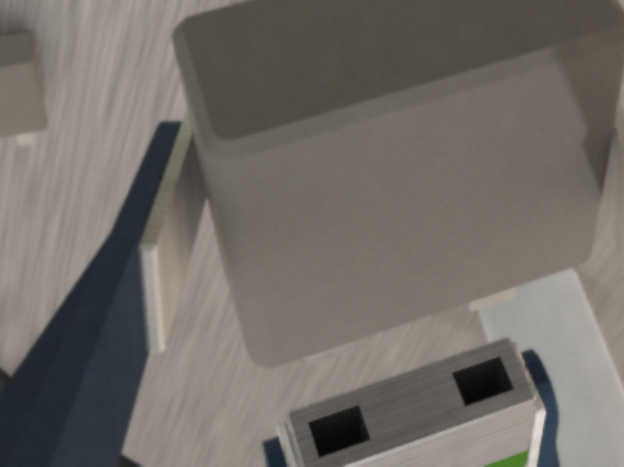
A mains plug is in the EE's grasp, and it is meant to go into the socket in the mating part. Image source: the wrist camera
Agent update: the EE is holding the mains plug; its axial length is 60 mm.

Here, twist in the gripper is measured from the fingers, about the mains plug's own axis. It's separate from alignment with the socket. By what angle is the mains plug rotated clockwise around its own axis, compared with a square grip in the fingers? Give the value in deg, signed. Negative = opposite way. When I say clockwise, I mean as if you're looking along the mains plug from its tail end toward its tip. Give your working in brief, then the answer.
Across its tip, its midline runs from [303, 354] to [508, 285]
Square in the fingers, that would run from [298, 319] to [517, 319]
So it's rolled about 20° counterclockwise
So: -20
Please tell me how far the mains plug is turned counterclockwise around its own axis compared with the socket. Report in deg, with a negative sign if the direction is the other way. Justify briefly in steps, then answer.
Across its tip, its midline runs from [303, 354] to [508, 285]
Matched to the socket, that would run from [303, 354] to [508, 285]
So it's rolled about 0°
So: 0
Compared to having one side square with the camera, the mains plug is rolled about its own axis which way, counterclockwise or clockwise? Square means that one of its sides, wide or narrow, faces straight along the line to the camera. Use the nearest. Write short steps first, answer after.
Across its tip, its midline runs from [303, 354] to [508, 285]
Square to the camera, that would run from [298, 321] to [516, 317]
So it's rolled about 19° counterclockwise
So: Counterclockwise
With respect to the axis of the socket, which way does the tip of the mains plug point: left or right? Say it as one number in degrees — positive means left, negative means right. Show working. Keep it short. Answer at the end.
Tip at [407, 319]
50 mm back along its center line: [402, 83]
If it were straight, that would be at [405, 82]
The difference has a component of 3.4 px left
At about 9.82 px/mm, that's 3.4 / 9.82 = 0.3 mm
Its tail end leans asin(0.3 / 50) = 0° that way
So: 0
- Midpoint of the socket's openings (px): [411, 405]
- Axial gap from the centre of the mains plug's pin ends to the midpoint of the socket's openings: 25.8 mm
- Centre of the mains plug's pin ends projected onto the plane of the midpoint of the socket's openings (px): [408, 405]
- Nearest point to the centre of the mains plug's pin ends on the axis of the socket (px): [411, 319]
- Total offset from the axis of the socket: 0.5 mm
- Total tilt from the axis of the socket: 0°
